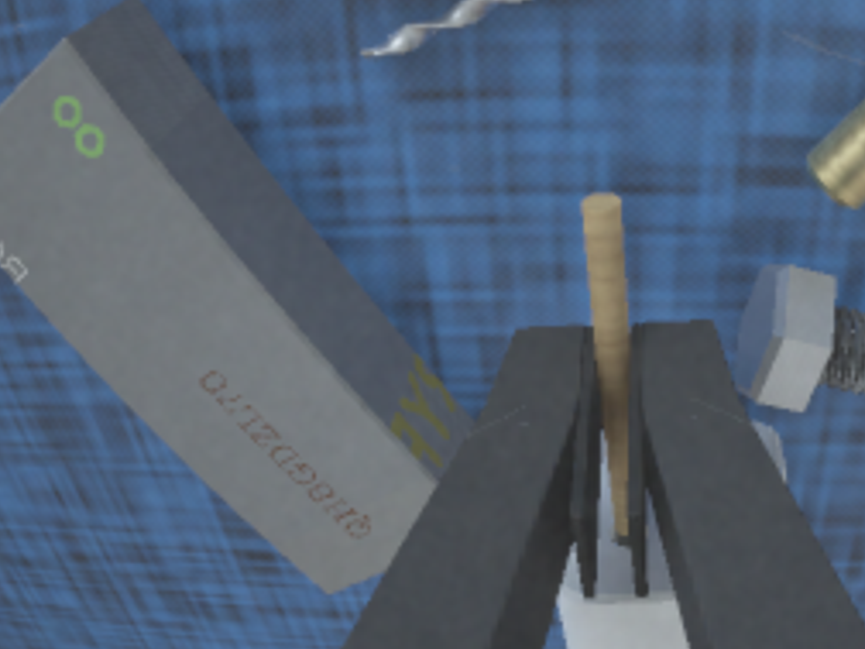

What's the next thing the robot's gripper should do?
It's lined up and straight, so guide it straight in.
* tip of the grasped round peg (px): (629, 525)
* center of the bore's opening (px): (629, 532)
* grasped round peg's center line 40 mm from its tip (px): (606, 274)
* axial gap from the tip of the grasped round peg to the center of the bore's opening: 1 mm
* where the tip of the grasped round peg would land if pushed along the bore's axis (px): (630, 532)
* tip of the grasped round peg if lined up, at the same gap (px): (628, 525)
